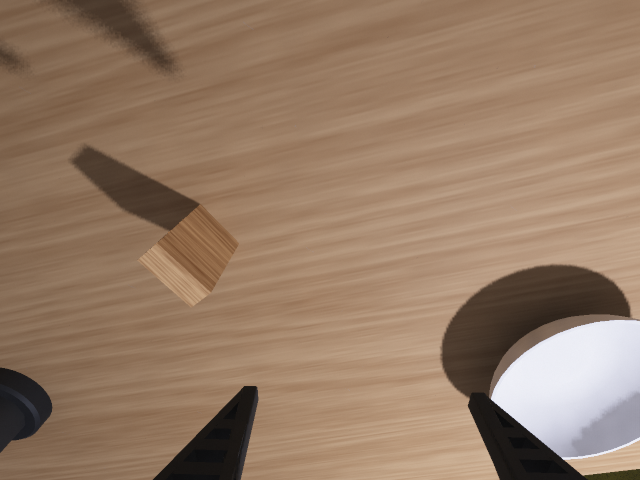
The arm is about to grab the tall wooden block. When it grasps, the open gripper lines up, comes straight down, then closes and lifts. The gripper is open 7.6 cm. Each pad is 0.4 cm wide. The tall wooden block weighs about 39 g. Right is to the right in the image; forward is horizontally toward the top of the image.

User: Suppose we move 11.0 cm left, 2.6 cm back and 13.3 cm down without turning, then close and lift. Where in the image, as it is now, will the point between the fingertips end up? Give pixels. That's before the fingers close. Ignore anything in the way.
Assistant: (199, 271)

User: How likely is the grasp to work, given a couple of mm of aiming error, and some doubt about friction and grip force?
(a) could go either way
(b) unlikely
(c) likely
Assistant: b

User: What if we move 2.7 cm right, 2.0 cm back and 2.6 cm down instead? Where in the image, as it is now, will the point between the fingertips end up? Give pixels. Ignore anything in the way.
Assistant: (414, 380)

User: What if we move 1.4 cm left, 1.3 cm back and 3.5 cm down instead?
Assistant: (325, 353)

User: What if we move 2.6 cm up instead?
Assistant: (371, 469)

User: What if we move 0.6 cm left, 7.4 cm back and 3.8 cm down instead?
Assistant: (338, 434)
